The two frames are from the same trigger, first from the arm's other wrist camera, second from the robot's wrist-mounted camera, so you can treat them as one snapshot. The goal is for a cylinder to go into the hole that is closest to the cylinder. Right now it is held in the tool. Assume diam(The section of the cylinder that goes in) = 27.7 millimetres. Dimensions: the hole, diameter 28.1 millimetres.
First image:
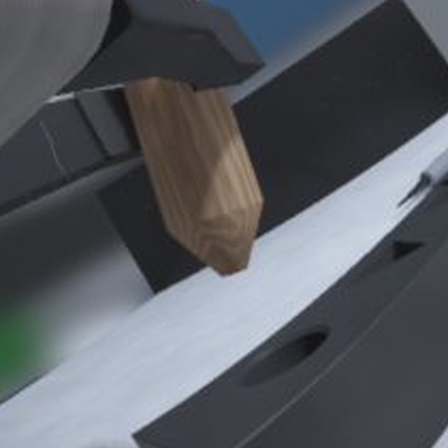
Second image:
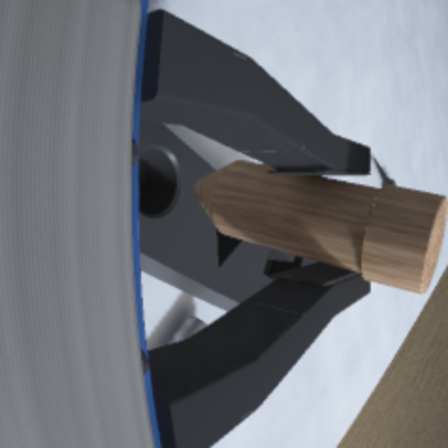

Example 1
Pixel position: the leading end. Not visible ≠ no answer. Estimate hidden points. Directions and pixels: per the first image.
(234, 272)

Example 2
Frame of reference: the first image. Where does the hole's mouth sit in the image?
(281, 355)

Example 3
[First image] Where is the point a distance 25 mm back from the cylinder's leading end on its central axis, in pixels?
(206, 187)

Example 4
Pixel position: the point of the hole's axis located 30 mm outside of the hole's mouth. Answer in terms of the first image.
(227, 269)

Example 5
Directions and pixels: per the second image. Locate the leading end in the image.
(200, 188)

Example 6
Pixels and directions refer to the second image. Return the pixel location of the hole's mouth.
(155, 181)

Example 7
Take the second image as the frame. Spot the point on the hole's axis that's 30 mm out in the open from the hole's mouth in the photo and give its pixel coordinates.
(206, 181)

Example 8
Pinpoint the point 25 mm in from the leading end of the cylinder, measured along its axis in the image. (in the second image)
(254, 202)

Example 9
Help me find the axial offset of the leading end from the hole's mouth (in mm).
28.6

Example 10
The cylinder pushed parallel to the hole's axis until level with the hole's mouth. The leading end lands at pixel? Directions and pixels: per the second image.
(152, 187)

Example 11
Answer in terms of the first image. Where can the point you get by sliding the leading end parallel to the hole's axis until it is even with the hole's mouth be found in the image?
(287, 355)

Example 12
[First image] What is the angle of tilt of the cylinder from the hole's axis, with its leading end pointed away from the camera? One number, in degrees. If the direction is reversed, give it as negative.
1

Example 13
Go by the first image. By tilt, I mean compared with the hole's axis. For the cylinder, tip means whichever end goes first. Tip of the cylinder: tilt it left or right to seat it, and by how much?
Right by 13°

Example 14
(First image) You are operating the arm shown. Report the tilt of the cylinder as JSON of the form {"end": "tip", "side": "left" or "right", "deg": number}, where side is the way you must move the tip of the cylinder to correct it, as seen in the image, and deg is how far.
{"end": "tip", "side": "right", "deg": 13}

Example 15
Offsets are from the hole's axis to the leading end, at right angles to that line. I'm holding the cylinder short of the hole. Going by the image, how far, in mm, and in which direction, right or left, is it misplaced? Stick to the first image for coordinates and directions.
1.2 mm, right

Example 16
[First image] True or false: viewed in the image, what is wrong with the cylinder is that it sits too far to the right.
True
